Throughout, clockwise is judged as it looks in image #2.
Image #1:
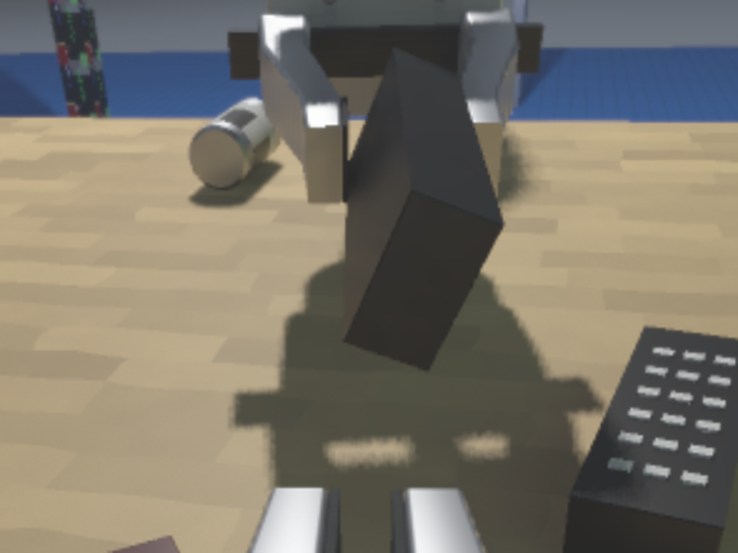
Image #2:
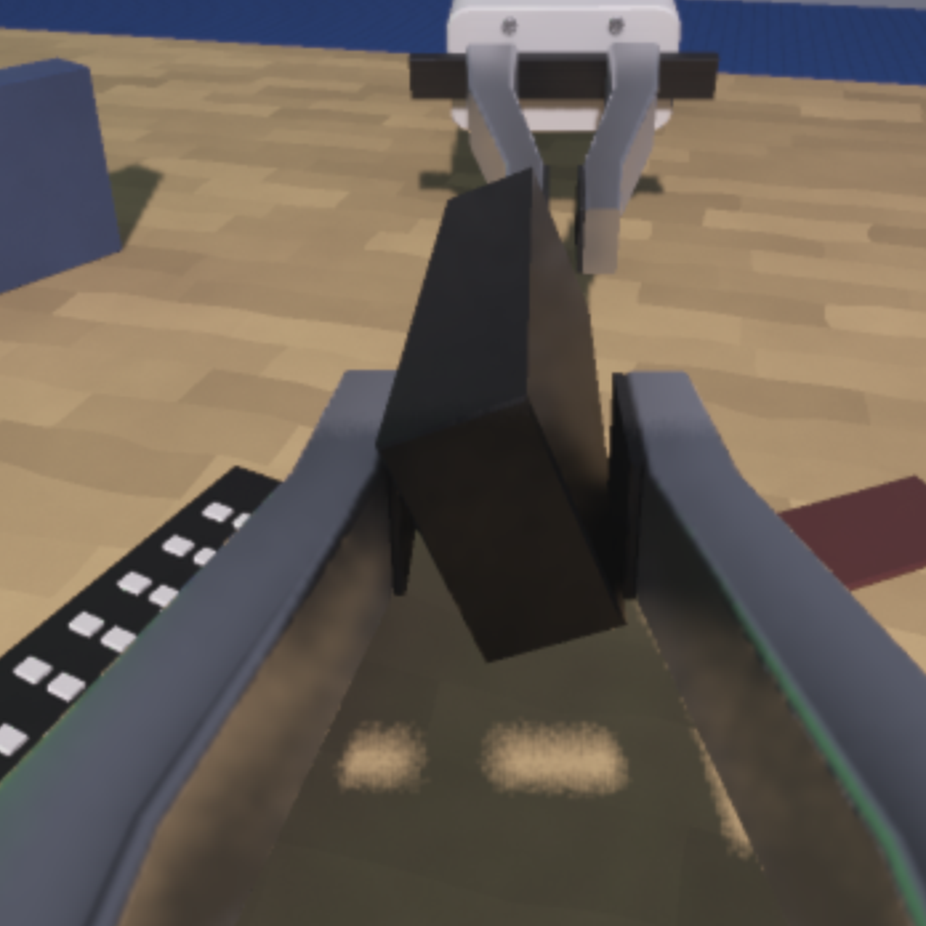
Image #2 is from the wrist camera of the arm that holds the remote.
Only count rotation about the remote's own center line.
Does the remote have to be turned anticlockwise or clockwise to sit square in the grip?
clockwise
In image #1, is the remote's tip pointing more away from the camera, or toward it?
toward
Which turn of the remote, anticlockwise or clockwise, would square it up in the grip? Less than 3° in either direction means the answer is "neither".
clockwise
